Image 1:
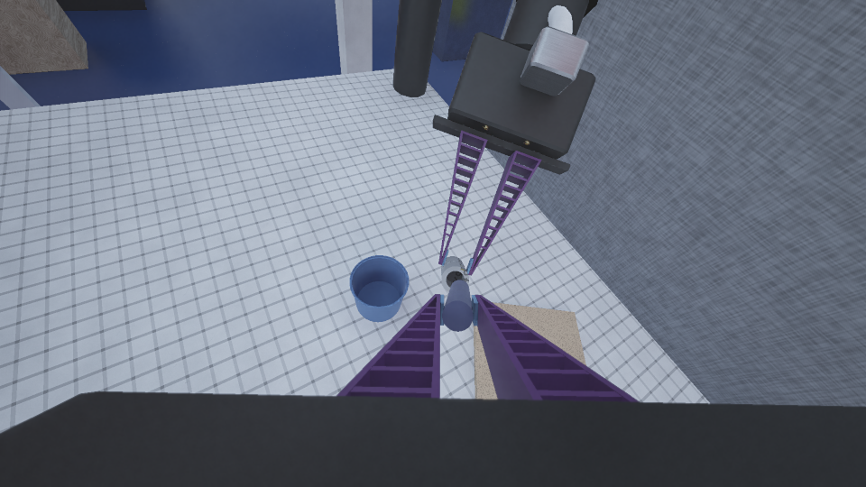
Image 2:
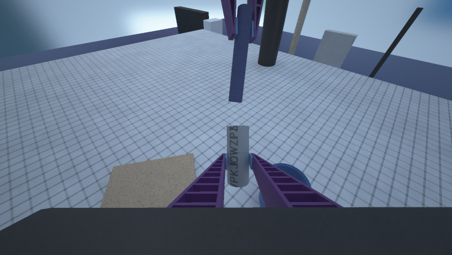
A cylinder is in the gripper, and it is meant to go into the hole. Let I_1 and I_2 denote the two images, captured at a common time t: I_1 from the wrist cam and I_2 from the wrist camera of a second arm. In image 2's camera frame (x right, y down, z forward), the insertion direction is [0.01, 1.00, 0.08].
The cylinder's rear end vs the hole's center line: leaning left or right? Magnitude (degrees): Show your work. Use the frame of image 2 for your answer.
Tip at x=235, y=101
50 mm back along its center line: x=241, y=46
If it were straight, that would be at x=234, y=47
The difference has a component of 6.2 px right
At about 1.08 px/mm, that's 6.2 / 1.08 = 5.7 mm
Its rear end leans asin(5.7 / 50) = 7° that way, so its tip points left
So: Right, 7°
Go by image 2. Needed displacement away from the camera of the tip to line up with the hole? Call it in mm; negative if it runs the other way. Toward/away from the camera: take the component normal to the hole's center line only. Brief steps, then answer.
Image 2: tip at x=235, y=101, hole at x=237, y=125
Image 1: tip at x=459, y=289, hole at x=455, y=280
Let g be the gap along the axis, d the offset away from image 2's camera, and s the offset to the right in image 2
s ≈ -2.4 mm
In image 2 it looks 23.1 mm out along the axis: 1.0 g + 0.04 d = 23.1
In image 1 it looks 7.0 mm out along the axis: 0.23 g + 0.79 d - 0.57 s = 7.0
Solving: g = 23.1 mm, d = 0.4 mm
So: -0.4
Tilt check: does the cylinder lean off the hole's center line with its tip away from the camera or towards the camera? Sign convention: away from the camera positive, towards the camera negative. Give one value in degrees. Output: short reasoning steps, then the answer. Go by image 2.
Tip at x=235, y=101
50 mm back along its center line: x=241, y=46
If it were straight, that would be at x=234, y=47
The difference has a component of 1.9 px towards the camera
At about 0.51 px/mm, that's 1.9 / 0.51 = 3.7 mm
Its rear end leans asin(3.7 / 50) = 4° that way, so its tip points away from the camera
So: 4
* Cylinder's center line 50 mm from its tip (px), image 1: x=458, y=302
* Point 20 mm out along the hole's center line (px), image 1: x=456, y=286
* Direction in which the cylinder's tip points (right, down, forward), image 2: [-0.10, 0.98, 0.16]
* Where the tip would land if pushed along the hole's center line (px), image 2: x=235, y=125
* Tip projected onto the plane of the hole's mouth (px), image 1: x=457, y=281
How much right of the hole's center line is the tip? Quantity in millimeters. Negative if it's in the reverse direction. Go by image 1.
2.0
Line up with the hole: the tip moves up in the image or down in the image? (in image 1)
Up
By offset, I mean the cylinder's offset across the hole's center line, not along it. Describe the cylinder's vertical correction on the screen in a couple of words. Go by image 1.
Move it up
